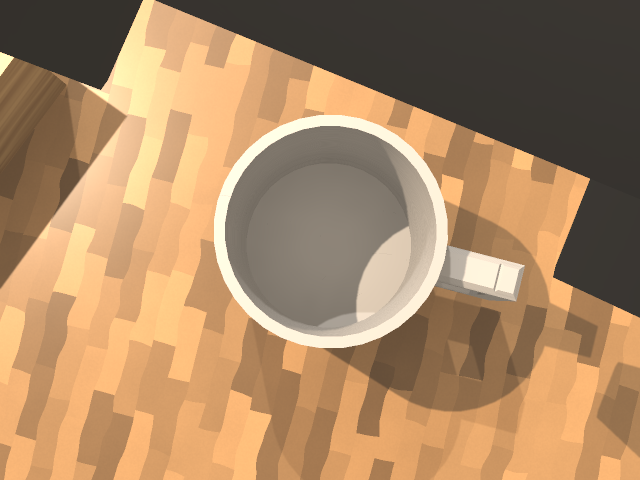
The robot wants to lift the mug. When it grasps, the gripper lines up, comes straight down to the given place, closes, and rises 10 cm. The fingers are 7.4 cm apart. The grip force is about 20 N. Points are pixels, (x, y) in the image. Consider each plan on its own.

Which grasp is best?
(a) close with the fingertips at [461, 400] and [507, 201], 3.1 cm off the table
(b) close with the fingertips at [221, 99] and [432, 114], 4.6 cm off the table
(a)

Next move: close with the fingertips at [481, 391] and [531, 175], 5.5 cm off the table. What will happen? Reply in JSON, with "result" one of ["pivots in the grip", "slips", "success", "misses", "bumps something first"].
{"result": "success"}

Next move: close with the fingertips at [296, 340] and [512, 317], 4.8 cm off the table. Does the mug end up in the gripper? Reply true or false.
false

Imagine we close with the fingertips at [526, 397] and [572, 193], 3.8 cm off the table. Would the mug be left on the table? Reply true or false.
true

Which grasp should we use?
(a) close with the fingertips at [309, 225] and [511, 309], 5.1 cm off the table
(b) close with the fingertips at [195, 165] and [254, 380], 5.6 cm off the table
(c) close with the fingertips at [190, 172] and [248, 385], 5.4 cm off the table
(a)

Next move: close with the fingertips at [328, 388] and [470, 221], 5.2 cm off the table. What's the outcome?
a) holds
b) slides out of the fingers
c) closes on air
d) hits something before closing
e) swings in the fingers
a
